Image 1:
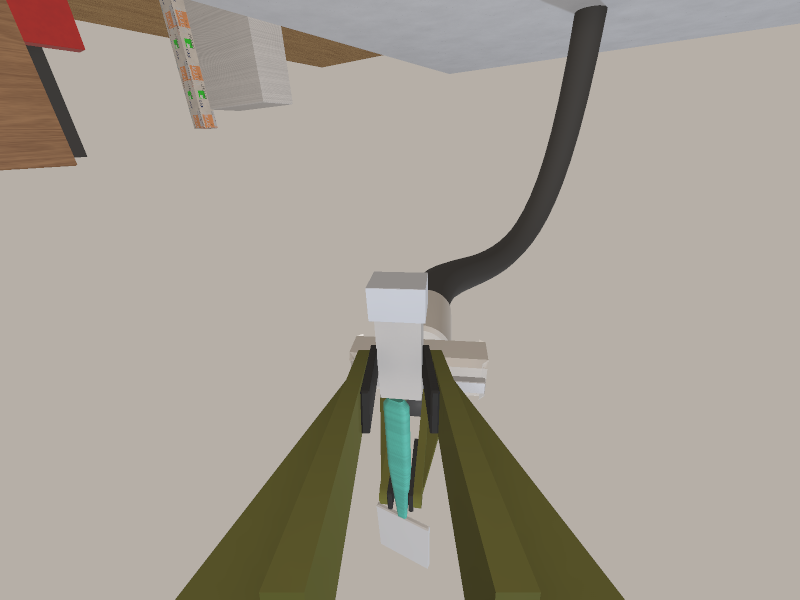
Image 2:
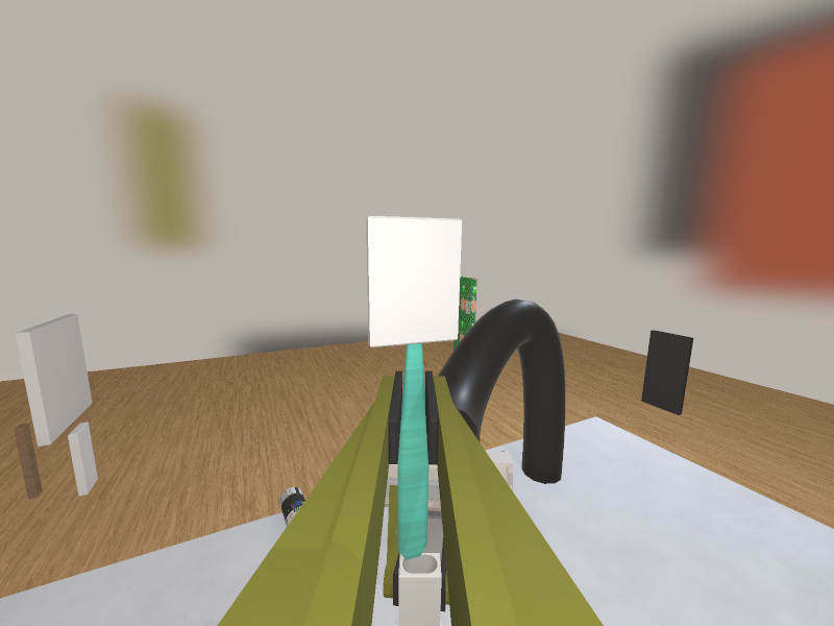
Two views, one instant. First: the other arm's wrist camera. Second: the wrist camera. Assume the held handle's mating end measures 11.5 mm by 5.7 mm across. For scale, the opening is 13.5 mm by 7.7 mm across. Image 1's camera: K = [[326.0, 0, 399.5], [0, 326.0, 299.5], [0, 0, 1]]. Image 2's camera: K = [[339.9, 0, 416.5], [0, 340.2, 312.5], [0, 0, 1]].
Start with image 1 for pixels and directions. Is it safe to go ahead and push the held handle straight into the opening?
No. Turn the held handle 18° clockwise, as seen from its tail end. Shift the held handle 2.8 mm to the right. Then guide it straight in.

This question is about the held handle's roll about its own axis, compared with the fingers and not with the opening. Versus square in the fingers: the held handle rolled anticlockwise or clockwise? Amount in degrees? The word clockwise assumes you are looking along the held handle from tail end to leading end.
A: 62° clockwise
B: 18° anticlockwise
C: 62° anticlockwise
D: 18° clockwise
B
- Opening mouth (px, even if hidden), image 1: [402, 390]
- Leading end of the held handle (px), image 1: [395, 398]
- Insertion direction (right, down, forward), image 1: [-0.03, -0.88, -0.47]
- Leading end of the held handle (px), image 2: [412, 554]
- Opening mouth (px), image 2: [419, 563]
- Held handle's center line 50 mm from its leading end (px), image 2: [413, 435]
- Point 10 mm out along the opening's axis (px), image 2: [420, 541]
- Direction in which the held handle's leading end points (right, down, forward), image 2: [-0.01, 0.98, 0.21]
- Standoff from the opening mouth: 4.5 mm
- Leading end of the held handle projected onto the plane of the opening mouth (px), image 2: [412, 563]
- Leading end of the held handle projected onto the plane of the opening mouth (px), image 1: [395, 389]

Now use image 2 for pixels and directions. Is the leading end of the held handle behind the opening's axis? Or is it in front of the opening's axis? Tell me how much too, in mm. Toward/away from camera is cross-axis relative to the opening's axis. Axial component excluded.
In front, 0.1 mm
